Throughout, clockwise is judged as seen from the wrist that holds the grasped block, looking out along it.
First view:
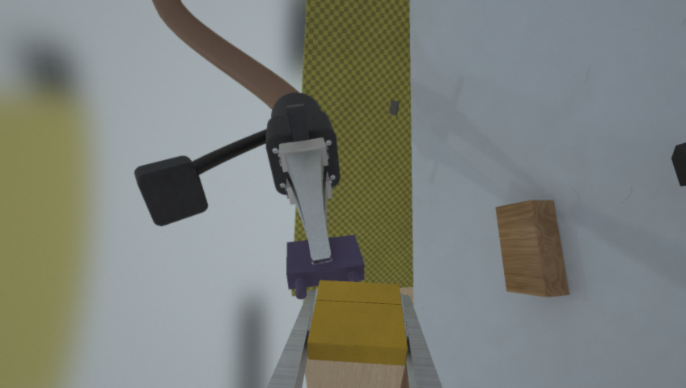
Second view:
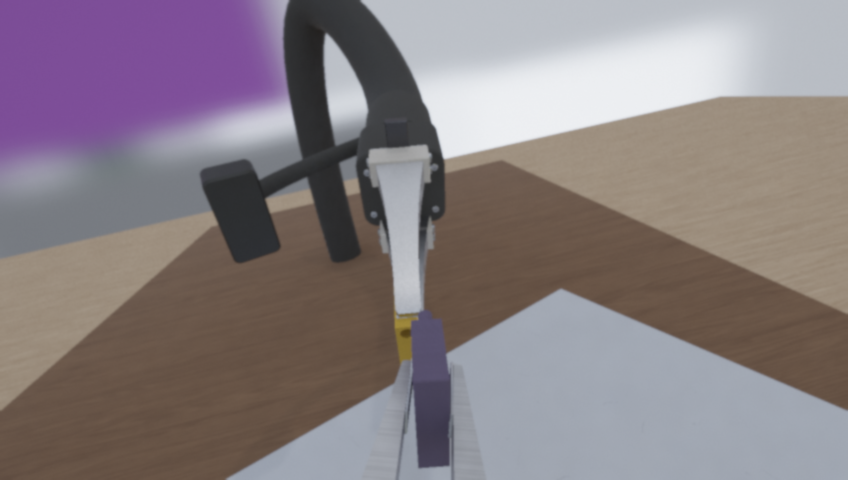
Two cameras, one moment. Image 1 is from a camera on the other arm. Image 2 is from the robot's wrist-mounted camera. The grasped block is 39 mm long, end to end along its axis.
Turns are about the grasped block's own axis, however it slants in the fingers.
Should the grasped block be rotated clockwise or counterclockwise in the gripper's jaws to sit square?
clockwise
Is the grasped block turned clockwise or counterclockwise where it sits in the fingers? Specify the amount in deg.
counterclockwise, 4°
